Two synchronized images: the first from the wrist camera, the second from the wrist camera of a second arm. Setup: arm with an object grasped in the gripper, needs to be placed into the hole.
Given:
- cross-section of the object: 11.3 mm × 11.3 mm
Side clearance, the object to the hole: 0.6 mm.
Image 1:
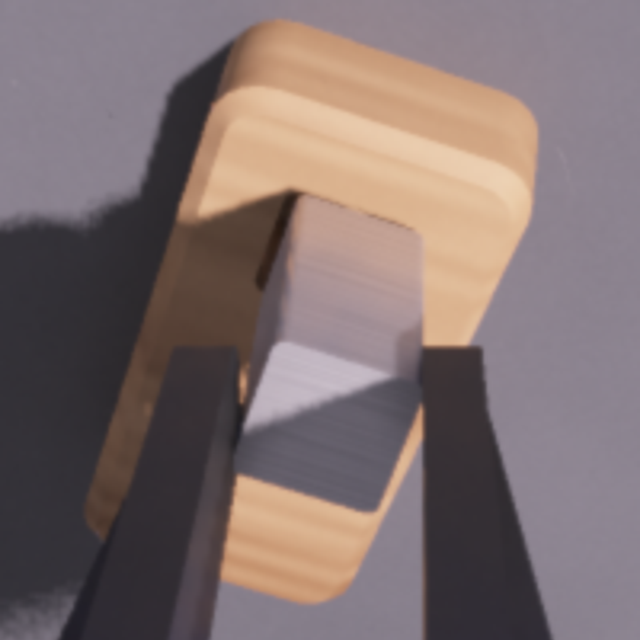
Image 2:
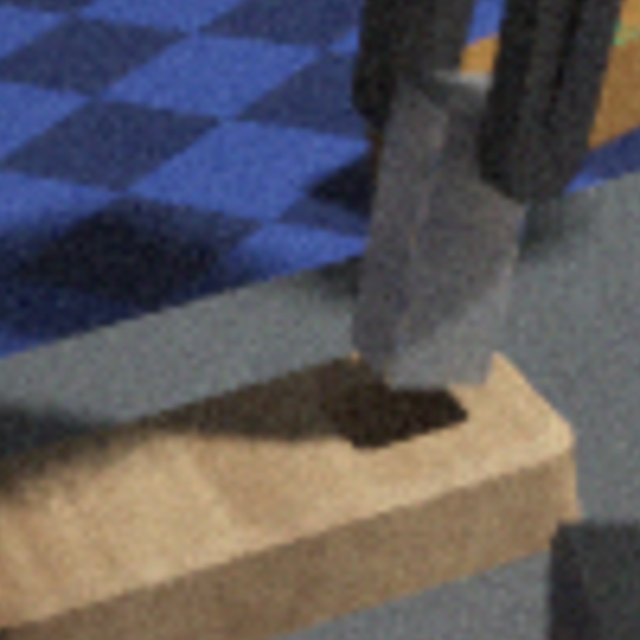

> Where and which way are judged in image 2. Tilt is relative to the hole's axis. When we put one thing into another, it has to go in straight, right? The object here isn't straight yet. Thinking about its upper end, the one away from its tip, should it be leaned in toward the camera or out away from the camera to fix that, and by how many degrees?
In toward the camera, 5 degrees.
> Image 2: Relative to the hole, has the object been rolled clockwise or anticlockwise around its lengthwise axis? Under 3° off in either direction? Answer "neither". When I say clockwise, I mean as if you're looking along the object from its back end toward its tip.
neither
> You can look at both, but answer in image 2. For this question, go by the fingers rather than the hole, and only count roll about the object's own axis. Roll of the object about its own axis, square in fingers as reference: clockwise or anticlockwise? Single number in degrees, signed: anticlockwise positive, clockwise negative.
-20
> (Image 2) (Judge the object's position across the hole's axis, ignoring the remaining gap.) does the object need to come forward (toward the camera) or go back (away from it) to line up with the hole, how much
forward, 1 mm
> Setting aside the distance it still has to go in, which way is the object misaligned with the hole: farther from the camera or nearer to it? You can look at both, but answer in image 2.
Farther
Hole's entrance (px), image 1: (336, 261)
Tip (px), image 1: (341, 271)
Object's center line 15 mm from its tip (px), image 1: (334, 349)
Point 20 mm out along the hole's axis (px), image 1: (302, 421)
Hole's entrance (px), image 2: (393, 409)
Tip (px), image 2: (418, 361)
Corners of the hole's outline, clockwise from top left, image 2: (314, 399), (427, 365), (475, 419), (358, 455)
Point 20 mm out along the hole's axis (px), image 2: (370, 232)
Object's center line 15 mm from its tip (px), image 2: (446, 221)
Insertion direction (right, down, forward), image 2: [0.15, 0.84, 0.52]
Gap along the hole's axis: 5 mm
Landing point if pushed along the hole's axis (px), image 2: (422, 401)
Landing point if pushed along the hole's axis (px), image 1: (349, 237)
